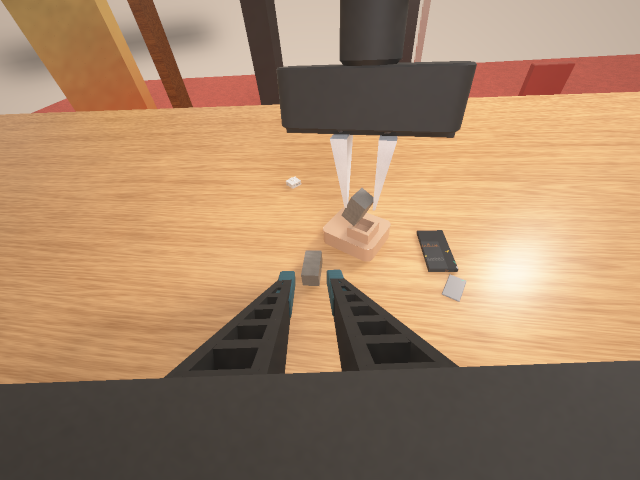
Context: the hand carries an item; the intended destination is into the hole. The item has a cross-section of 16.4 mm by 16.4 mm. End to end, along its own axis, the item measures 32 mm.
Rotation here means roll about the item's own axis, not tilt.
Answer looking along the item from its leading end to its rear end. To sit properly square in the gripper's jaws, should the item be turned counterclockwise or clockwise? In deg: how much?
Clockwise, 30 degrees
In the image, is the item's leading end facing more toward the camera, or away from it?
Away
